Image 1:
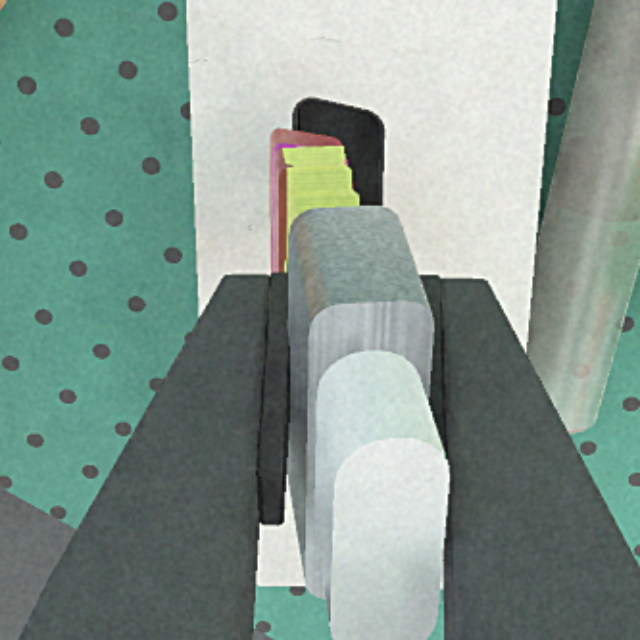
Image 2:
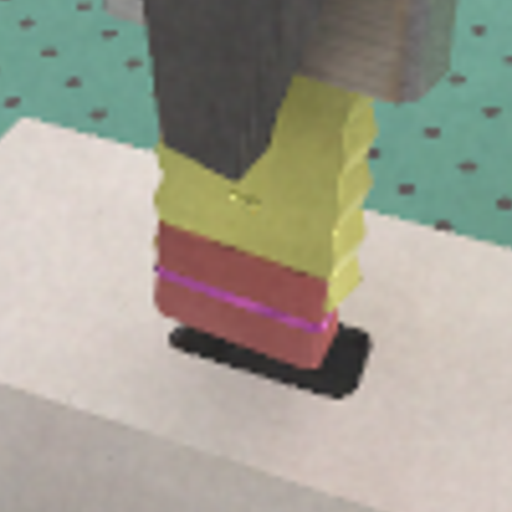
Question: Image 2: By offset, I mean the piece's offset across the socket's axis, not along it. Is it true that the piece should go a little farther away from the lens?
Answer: Yes
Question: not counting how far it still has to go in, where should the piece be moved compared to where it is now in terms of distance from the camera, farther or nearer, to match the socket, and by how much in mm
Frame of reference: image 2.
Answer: farther, 3 mm
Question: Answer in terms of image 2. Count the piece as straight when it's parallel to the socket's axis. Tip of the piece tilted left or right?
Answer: Left
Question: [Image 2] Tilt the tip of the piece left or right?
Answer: Right
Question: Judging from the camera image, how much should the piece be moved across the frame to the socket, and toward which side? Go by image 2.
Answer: 2 mm toward the right
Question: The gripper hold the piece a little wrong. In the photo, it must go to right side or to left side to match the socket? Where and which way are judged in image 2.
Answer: Right side
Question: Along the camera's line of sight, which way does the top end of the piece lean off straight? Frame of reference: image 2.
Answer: Away from the camera
